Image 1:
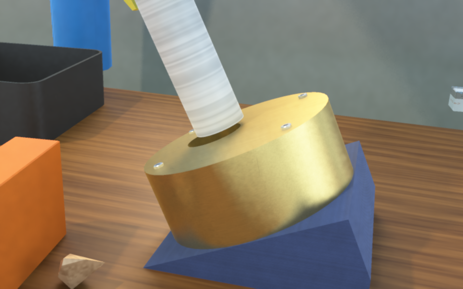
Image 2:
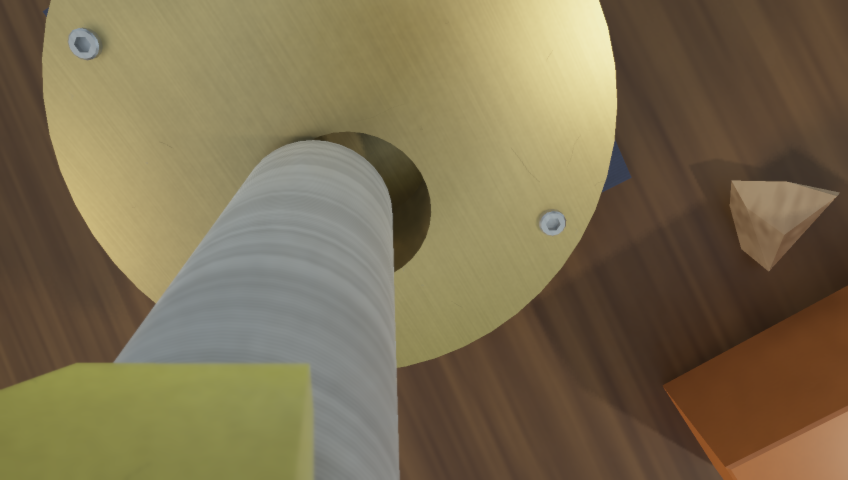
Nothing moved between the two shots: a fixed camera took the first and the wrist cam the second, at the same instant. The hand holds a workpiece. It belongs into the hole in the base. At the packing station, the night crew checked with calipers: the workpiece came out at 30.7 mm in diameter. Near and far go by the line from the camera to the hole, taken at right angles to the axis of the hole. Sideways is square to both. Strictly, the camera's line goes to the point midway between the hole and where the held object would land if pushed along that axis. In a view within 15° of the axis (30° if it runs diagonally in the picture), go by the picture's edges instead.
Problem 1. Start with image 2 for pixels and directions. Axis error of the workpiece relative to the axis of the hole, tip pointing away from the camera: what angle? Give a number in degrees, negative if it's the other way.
1
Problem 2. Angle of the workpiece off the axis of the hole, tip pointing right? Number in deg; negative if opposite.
-2
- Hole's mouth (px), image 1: (214, 134)
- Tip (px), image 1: (220, 125)
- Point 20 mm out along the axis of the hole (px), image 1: (201, 104)
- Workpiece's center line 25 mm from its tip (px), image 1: (203, 87)
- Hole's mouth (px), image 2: (350, 211)
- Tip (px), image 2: (317, 213)
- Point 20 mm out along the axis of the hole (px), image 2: (340, 249)
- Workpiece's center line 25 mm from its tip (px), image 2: (301, 266)
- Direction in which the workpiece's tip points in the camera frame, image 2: [-0.05, -0.39, 0.92]
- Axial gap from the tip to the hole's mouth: 0.003 m
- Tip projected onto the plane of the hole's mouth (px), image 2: (319, 208)
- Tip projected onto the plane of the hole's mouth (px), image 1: (222, 130)
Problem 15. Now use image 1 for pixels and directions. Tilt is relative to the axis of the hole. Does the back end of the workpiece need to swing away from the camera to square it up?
Yes
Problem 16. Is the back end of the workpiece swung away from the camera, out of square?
No
